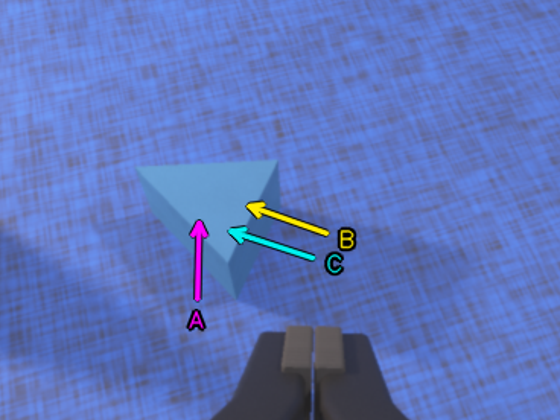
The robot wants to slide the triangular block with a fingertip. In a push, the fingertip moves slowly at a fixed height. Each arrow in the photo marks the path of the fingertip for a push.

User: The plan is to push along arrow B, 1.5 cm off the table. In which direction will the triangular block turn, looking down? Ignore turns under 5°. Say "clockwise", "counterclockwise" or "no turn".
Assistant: counterclockwise
